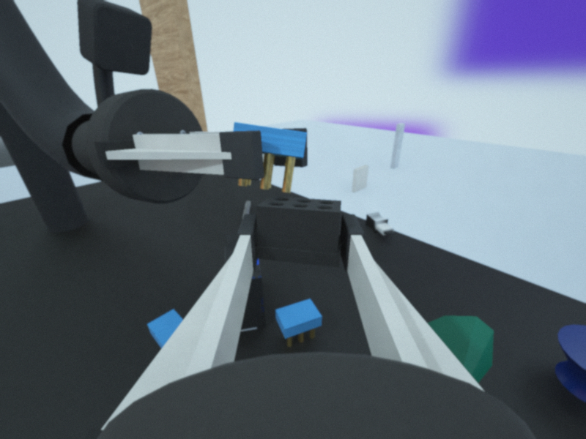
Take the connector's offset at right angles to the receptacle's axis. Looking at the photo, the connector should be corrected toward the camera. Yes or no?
Yes
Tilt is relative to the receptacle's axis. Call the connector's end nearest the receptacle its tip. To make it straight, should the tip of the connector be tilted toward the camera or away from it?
The tip should be tilted 5° away from the camera.
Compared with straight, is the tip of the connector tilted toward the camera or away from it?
The tip is tilted 5° toward the camera.
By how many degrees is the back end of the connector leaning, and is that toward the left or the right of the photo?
7°, toward the right.
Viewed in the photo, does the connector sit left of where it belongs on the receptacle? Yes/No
Yes
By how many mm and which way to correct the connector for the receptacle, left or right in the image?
19.8 mm right
